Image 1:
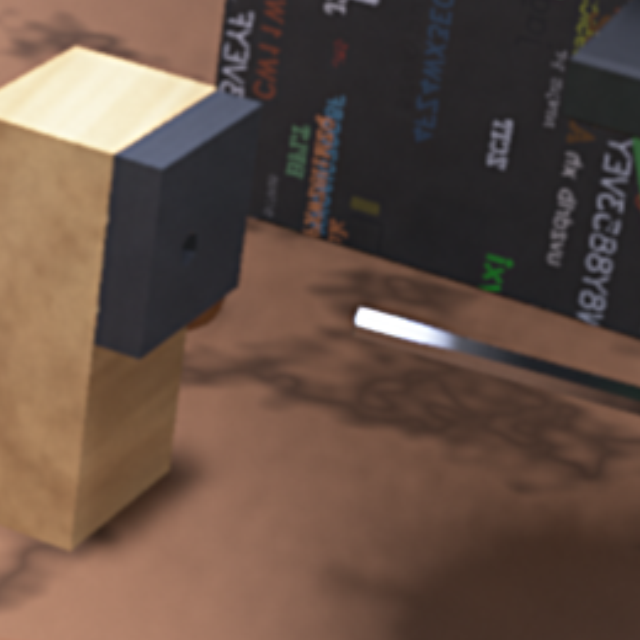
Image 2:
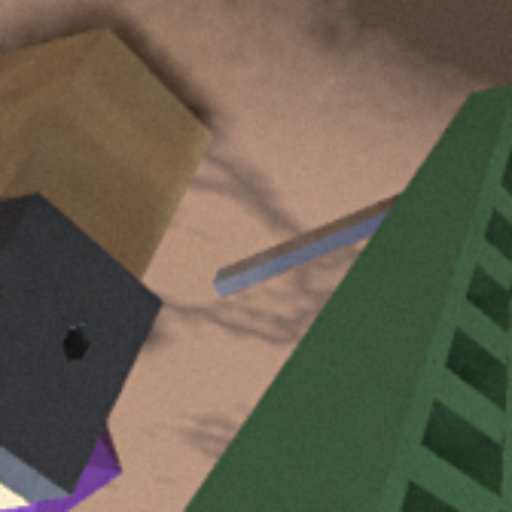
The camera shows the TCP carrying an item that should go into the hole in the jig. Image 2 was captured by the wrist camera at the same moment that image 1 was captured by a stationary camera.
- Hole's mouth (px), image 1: (188, 249)
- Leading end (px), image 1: (356, 322)
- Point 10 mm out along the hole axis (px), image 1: (276, 276)
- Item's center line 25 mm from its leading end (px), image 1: (597, 389)
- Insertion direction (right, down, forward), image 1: [-0.86, -0.29, 0.41]
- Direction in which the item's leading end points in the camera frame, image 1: [-0.93, -0.27, 0.24]
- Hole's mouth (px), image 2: (76, 342)
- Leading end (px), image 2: (223, 283)
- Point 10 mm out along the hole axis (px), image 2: (152, 328)
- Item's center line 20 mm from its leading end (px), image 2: (366, 223)
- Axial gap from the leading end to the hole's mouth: 1.88 cm
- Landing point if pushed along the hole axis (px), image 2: (81, 310)
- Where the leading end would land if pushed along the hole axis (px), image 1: (192, 269)

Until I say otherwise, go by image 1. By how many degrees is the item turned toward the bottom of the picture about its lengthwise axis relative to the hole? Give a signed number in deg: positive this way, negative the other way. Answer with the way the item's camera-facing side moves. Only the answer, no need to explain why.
+6.2

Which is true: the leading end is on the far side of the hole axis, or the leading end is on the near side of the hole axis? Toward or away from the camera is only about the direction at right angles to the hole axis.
Far side

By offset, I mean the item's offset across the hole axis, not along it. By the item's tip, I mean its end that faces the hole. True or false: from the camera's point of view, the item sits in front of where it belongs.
False

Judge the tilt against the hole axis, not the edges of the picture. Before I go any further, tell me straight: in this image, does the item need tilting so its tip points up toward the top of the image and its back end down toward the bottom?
Yes

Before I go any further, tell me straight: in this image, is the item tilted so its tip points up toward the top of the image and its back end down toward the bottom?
No

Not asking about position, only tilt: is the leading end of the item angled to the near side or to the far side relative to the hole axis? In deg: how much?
Near side, 10.8 deg

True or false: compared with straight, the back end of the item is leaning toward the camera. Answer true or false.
false
